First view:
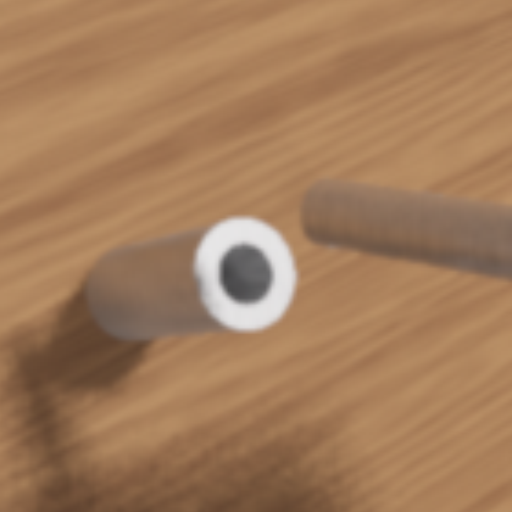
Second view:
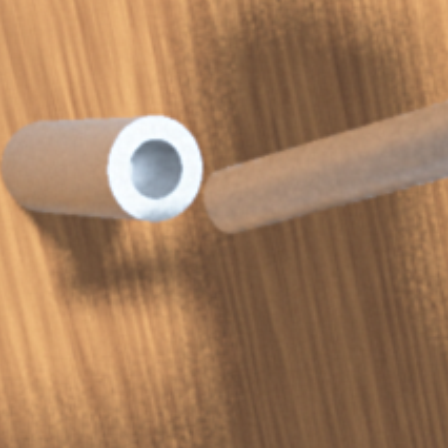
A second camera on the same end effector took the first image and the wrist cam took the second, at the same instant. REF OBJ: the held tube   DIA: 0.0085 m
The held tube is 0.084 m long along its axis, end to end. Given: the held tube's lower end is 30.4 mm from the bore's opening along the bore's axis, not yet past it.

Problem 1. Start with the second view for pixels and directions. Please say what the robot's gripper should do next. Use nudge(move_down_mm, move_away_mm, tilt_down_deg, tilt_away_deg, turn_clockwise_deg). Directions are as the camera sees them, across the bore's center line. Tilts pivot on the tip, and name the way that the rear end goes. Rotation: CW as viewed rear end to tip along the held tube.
nudge(-4.2, 5.9, 14, -15, 0)
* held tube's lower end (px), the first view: (323, 212)
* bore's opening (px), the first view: (245, 274)
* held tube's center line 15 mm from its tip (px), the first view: (415, 227)
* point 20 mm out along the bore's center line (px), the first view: (316, 262)
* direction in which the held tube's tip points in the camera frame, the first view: [-0.76, -0.20, 0.61]
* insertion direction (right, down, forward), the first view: [-0.57, 0.00, 0.82]
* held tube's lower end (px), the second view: (227, 201)
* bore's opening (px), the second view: (156, 169)
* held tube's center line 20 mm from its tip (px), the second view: (345, 168)
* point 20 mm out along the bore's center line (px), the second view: (225, 170)
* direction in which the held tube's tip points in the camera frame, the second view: [-0.75, 0.23, 0.62]
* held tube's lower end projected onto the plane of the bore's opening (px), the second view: (119, 195)
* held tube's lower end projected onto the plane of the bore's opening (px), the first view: (213, 236)
